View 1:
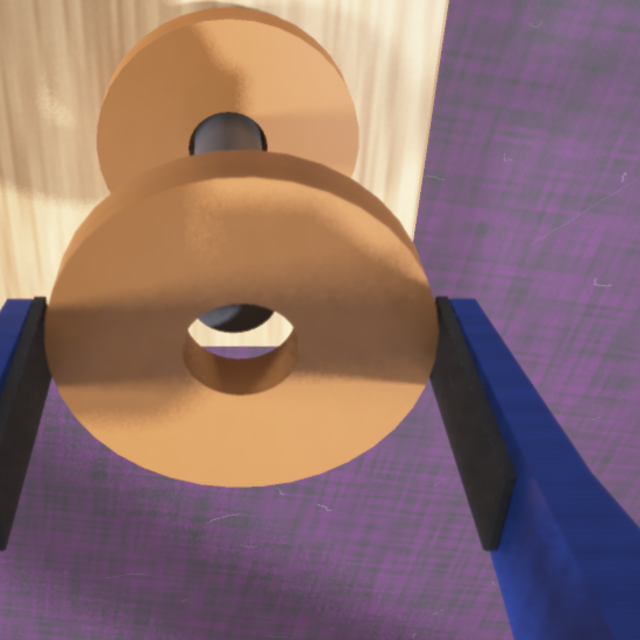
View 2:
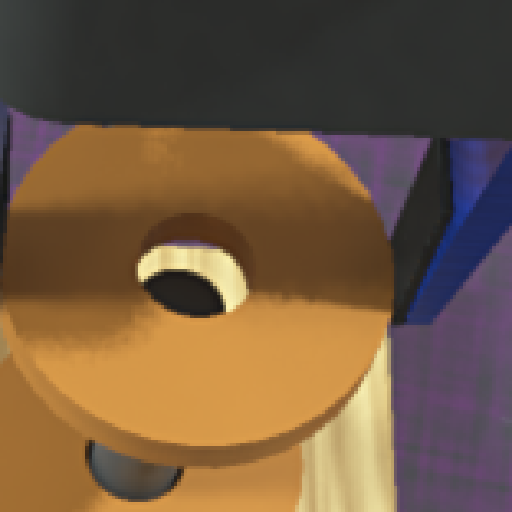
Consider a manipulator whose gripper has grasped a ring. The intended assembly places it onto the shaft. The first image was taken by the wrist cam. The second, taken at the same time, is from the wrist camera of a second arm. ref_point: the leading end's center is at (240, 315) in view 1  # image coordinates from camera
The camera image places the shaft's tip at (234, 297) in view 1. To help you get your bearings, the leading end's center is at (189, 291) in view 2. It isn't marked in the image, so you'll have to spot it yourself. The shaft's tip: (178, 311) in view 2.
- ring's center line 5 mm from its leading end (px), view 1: (240, 339)
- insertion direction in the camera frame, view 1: [-0.01, -0.52, 0.86]
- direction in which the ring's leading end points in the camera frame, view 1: [0.00, -0.52, 0.86]
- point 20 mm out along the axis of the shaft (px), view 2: (200, 238)
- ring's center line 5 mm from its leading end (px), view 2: (194, 273)
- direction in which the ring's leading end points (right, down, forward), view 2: [0.01, 0.43, 0.90]
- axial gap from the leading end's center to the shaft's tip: 5 mm
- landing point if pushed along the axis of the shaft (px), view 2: (184, 308)
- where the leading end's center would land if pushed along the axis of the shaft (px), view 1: (239, 294)
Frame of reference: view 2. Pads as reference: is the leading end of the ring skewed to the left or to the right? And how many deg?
0.0°
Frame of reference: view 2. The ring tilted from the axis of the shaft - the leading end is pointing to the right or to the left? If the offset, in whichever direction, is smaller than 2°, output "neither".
neither
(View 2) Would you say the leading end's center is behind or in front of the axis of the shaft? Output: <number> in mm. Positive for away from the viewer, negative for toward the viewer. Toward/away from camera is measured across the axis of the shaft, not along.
1
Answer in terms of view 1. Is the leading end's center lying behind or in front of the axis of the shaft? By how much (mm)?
0 mm
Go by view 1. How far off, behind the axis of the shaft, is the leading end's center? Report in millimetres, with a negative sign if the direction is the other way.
0
